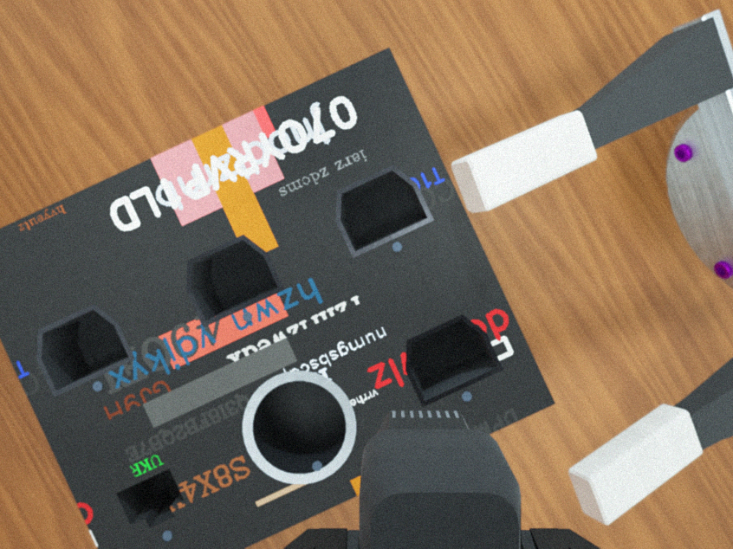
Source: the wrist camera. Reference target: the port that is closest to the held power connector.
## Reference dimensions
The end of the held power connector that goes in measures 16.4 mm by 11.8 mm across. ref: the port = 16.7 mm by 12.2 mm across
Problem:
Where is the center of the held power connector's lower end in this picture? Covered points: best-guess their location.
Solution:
(424, 447)
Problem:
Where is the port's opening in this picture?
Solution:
(448, 357)
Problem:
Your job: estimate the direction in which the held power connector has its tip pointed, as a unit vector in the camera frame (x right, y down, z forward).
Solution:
[0.00, 0.00, 1.00]
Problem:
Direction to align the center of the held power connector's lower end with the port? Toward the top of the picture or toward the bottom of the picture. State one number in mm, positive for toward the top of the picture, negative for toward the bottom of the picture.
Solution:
8
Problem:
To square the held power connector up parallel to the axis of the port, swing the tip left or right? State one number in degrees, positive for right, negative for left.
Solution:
0
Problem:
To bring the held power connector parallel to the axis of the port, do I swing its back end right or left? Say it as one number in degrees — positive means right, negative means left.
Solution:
0
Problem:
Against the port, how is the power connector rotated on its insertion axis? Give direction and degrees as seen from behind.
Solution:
Clockwise 25°
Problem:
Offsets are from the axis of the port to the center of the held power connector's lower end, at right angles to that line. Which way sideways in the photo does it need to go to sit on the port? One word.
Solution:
right
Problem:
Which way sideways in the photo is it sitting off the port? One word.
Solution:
left
